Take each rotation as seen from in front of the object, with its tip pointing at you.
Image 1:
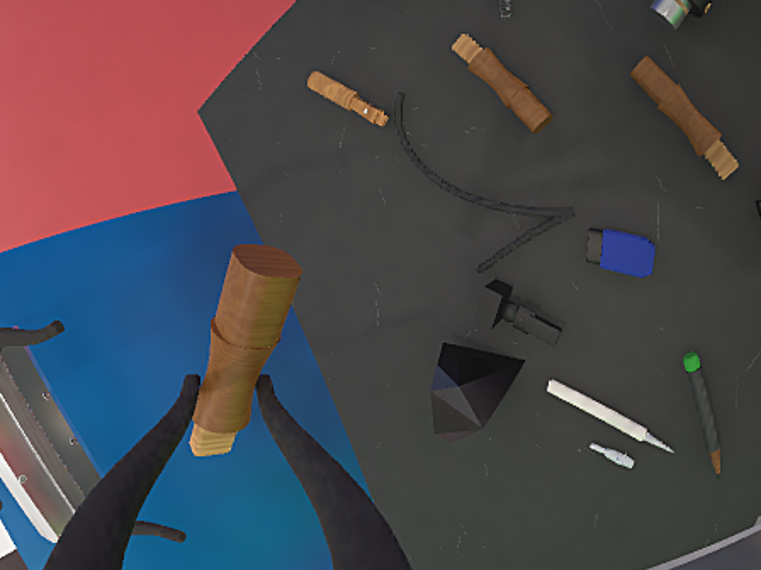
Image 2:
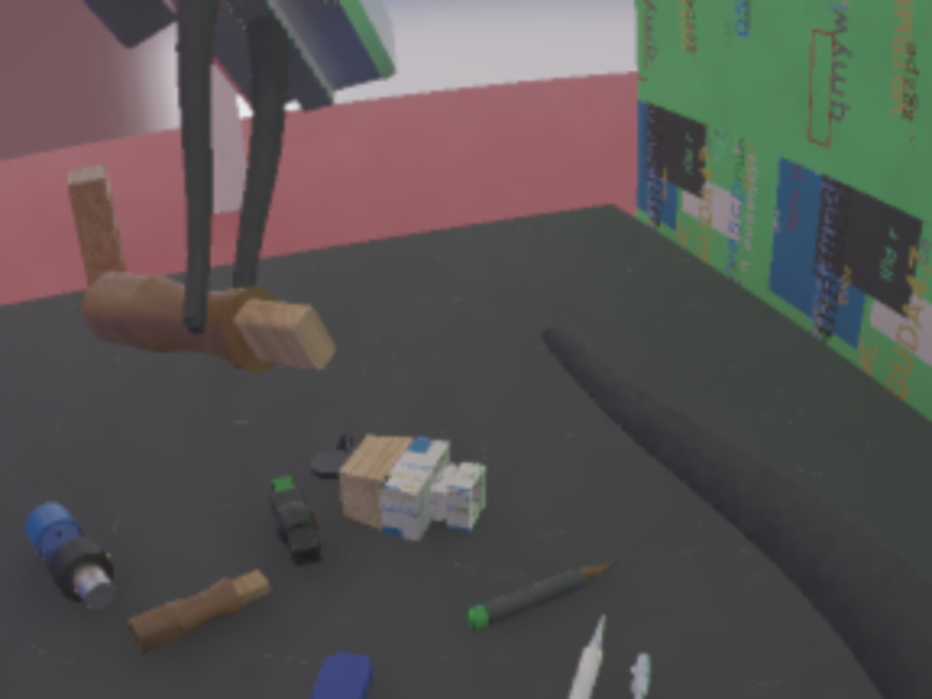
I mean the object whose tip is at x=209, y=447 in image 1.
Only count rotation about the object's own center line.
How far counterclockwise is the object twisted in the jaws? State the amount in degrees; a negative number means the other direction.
-20
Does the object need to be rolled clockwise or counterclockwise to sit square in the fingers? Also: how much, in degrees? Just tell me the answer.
20° counterclockwise
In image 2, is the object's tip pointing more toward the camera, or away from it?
toward
